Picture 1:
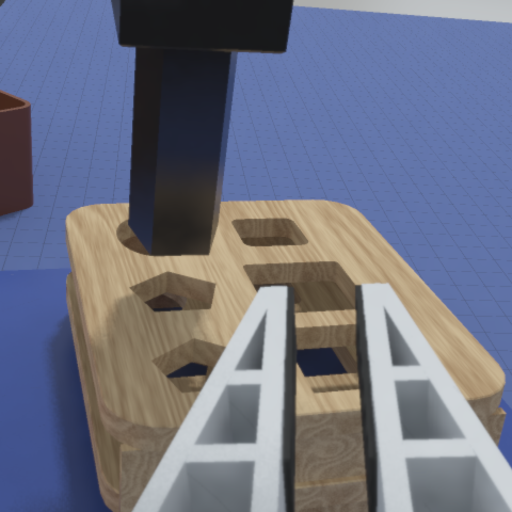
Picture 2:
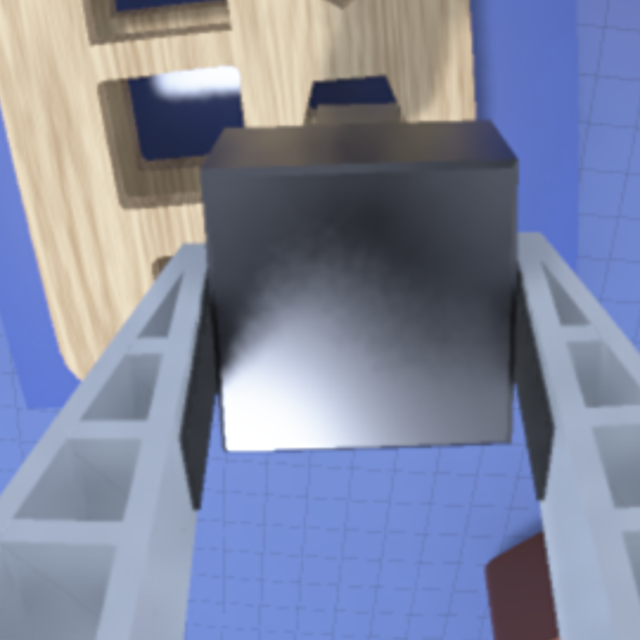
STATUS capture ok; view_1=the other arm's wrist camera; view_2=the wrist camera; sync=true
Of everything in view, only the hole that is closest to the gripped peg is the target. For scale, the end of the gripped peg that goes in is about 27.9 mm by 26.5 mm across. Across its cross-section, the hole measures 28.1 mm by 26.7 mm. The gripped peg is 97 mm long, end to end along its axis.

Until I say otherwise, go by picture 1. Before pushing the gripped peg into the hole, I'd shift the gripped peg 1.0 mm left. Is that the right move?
Not yet. That move goes the wrong way. Swing the gripped peg's rear end 10.0° to the far side, pivoting on its tip. Roll it 3.1° counterclockwise, as seen from its rear end. Shift the gripped peg 1.0 mm right. Then slide it straight in.
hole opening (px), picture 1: (175, 292)
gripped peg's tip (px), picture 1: (175, 232)
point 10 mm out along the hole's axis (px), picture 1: (177, 263)
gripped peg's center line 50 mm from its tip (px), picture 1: (187, 80)
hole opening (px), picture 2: (353, 124)
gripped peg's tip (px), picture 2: (359, 157)
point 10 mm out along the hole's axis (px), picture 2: (354, 140)
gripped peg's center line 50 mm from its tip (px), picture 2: (361, 219)
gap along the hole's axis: 20.5 mm
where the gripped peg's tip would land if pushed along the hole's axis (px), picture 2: (357, 124)
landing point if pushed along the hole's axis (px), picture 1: (172, 292)
